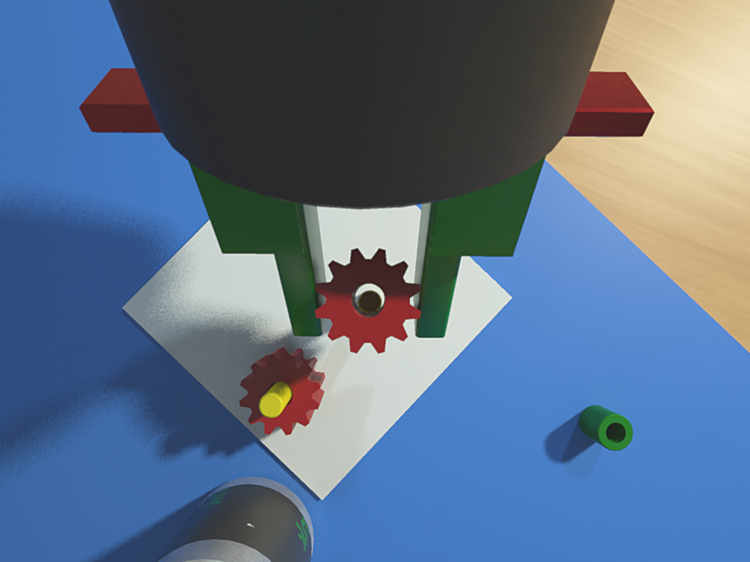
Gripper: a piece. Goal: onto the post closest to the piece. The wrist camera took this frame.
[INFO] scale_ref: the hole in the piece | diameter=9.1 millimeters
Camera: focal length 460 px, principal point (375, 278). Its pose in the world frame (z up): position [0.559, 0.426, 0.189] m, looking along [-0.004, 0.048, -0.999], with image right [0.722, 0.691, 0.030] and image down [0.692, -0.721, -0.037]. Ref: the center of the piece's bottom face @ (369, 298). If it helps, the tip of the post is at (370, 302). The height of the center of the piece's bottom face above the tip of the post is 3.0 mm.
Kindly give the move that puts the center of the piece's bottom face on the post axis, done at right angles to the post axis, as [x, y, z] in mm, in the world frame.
[1.0, -0.8, 0.0]
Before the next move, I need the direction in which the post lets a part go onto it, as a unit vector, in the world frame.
[0.00, 0.00, -1.00]
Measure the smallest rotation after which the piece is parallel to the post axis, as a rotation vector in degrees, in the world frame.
[-3, 1, 0]
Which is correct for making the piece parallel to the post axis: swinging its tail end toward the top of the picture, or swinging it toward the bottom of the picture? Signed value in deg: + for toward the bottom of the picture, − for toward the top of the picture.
-1.5
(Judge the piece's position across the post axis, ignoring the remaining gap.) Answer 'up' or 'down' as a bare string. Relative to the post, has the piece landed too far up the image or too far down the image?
up
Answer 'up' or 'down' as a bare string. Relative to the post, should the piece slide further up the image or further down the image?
down
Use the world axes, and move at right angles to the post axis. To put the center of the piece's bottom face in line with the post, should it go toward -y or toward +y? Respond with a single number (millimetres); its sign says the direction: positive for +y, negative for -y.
-0.8
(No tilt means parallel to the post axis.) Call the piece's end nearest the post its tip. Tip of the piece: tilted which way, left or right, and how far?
2.3° to the right
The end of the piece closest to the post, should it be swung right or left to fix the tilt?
It should be swung left.
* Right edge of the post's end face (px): (380, 302)
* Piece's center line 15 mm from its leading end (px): (368, 299)
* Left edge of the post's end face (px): (359, 302)
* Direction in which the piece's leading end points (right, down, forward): [0.01, 0.01, 1.00]
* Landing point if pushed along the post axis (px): (369, 298)
